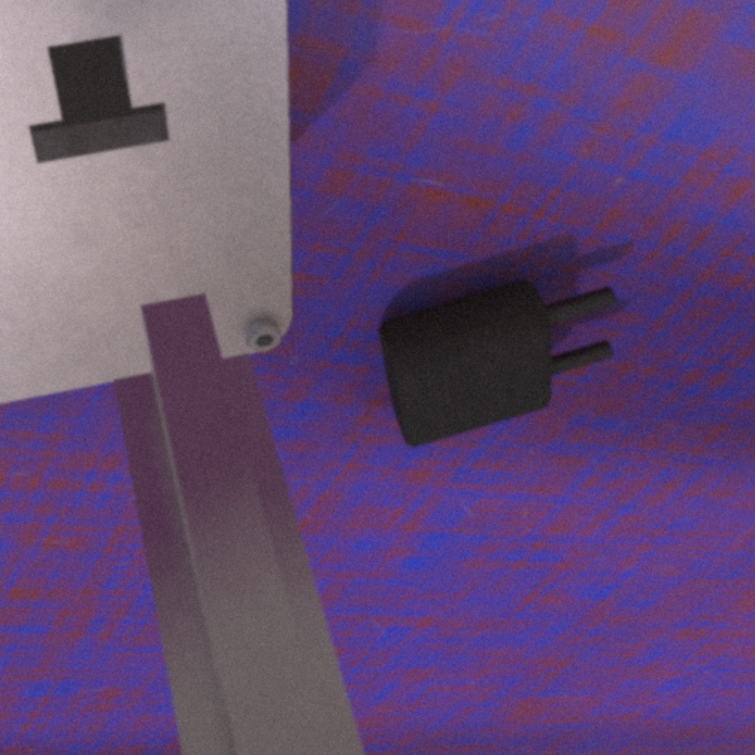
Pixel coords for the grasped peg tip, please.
[179, 346]

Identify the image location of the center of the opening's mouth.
[94, 98]

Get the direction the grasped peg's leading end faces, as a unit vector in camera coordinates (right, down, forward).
[-0.21, -0.73, 0.65]

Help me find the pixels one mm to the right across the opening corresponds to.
7.7

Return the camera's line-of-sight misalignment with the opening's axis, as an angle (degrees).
38

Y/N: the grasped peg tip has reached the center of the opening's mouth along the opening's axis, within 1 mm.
No

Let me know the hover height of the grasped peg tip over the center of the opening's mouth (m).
0.0389

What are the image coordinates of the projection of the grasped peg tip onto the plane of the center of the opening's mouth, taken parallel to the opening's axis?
[127, 129]

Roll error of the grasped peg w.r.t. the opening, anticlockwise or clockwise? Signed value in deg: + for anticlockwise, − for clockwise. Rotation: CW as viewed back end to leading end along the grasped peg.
0

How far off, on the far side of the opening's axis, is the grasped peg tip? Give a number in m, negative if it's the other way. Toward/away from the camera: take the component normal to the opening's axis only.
0.0061
